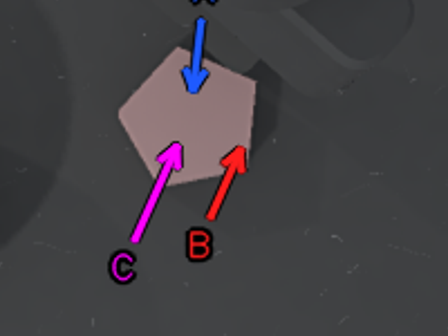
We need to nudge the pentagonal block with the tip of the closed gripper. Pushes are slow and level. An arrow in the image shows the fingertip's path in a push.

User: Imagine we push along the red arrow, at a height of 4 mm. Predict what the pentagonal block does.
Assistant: It slides, and turns counterclockwise by about 35° (seen from above).
